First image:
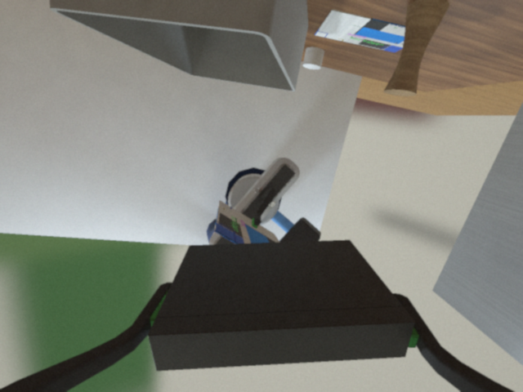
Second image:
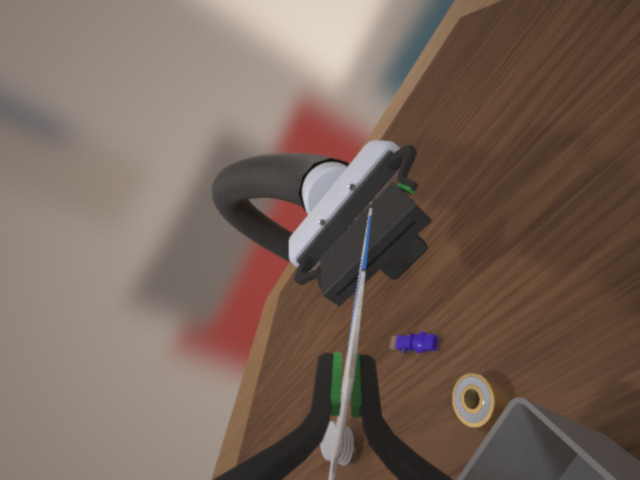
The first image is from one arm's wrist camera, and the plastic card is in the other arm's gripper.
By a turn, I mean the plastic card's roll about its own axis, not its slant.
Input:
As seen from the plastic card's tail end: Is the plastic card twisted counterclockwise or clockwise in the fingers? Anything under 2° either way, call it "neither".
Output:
Clockwise
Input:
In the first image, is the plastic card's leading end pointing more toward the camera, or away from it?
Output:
Toward
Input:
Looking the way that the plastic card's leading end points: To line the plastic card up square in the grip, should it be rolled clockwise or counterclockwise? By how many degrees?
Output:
Counterclockwise, 6°
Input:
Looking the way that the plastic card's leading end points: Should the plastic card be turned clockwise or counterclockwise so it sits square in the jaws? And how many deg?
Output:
Counterclockwise, 6°
